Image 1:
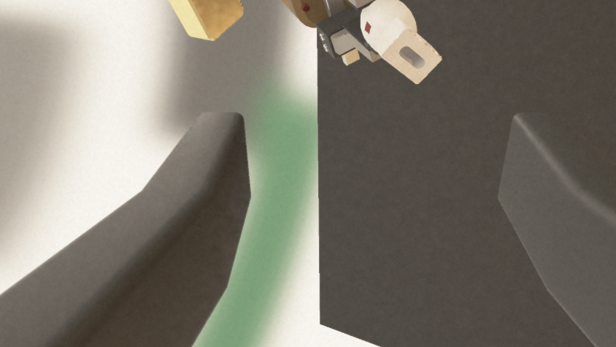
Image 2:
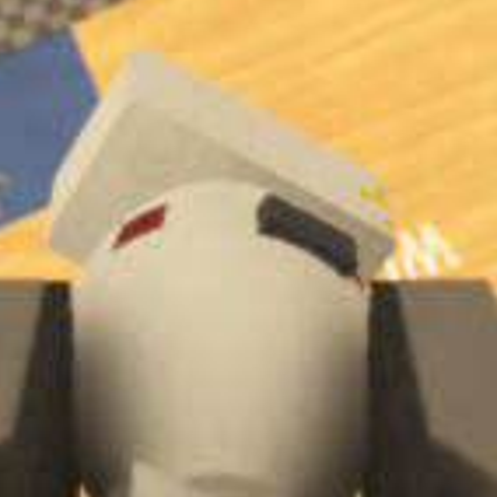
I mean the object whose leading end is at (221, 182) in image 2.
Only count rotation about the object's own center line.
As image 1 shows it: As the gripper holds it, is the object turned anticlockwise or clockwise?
Anticlockwise
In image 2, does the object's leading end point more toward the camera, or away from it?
Away
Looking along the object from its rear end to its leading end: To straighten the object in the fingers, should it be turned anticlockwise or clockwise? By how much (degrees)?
Anticlockwise, 31°
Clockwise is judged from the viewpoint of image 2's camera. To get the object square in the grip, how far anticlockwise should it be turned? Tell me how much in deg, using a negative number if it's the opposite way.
31
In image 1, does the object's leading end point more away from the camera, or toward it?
Toward
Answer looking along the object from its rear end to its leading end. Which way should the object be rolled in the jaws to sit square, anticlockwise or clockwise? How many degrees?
Anticlockwise, 31°
